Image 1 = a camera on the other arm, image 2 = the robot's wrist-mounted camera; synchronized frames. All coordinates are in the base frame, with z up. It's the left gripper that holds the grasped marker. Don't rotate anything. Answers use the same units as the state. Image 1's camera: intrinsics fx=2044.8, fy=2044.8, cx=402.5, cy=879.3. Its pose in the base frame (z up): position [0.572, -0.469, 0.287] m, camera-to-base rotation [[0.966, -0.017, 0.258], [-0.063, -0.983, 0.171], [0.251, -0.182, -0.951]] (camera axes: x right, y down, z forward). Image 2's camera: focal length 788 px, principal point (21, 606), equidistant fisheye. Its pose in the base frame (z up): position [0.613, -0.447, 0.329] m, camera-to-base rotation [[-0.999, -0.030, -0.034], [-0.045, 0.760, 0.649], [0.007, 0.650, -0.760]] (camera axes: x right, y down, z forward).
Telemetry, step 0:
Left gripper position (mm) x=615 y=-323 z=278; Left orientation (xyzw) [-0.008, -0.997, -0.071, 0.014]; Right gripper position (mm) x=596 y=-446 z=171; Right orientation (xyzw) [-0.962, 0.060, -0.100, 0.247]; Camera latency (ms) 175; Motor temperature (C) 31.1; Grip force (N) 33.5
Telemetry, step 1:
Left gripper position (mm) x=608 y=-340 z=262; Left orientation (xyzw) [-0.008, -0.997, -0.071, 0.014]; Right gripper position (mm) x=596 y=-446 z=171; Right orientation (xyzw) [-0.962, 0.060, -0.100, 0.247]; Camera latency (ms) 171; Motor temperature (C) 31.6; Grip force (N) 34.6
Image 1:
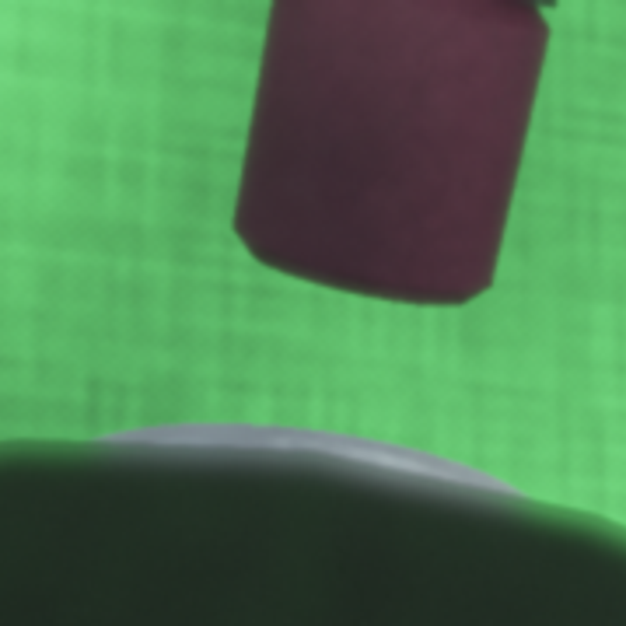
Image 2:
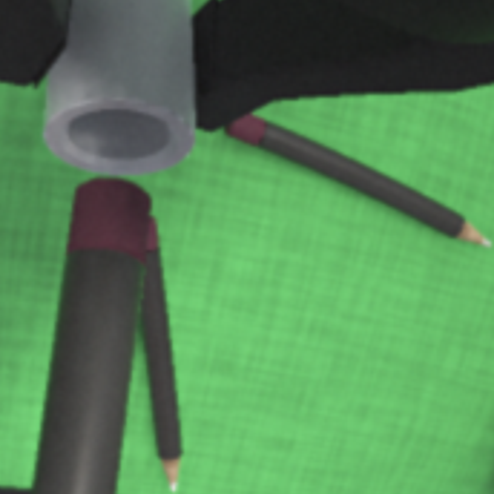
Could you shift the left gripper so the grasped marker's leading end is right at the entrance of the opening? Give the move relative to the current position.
x=-1 y=-8 z=-8
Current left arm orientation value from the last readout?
[-0.008, -0.997, -0.071, 0.014]
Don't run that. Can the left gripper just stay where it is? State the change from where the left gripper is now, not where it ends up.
x=0 y=0 z=0
